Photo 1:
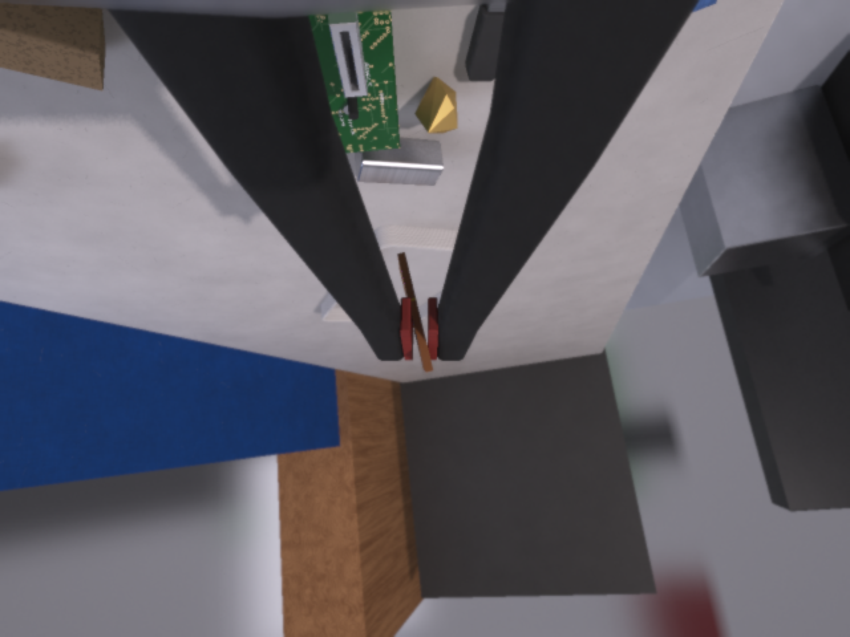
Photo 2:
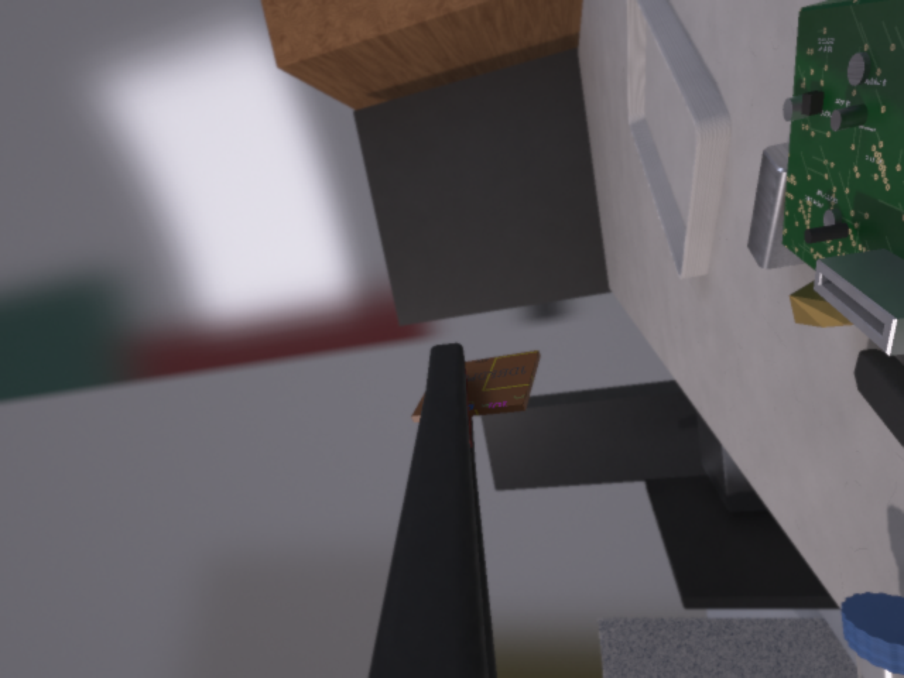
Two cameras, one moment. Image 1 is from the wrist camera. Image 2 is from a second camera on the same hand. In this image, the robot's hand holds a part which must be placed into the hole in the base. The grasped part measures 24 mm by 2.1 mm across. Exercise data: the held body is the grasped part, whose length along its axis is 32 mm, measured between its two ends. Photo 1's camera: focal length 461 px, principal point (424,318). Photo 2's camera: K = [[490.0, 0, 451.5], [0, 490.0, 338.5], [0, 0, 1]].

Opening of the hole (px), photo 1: (350,64)
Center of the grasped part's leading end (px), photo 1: (401,262)
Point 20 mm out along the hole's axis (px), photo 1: (355,117)
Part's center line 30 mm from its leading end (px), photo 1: (426,363)
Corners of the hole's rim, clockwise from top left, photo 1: (339,32), (348,31), (359,91), (351,91)
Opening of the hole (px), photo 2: (848,302)
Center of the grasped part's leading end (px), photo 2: (533,378)
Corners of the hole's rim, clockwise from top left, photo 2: (820,274), (883,324), (881,336), (819,284)
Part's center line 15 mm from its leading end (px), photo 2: (480,385)
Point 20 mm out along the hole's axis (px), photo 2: (745,316)
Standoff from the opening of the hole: 69.6 mm
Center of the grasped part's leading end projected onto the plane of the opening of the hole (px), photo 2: (842,340)
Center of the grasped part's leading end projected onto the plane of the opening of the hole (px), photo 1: (380,62)
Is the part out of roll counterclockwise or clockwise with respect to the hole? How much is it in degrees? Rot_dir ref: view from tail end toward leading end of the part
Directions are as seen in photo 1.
Counterclockwise, 1°
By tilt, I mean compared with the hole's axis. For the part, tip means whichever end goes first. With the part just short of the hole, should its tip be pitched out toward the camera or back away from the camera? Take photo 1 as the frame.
Back away from the camera
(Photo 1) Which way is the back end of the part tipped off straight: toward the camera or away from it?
The back end is tipped away from the camera.
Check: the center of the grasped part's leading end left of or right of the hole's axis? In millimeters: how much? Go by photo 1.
Right, 9.7 mm
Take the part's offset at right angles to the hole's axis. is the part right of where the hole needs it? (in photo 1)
yes
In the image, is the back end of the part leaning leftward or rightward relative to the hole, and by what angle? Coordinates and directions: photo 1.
Rightward, 8°
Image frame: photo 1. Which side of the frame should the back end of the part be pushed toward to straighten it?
Left
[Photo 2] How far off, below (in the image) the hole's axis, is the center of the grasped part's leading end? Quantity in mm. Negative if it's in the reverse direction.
8.1
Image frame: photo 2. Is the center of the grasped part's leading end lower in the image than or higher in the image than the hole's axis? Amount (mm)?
Lower, 8.1 mm
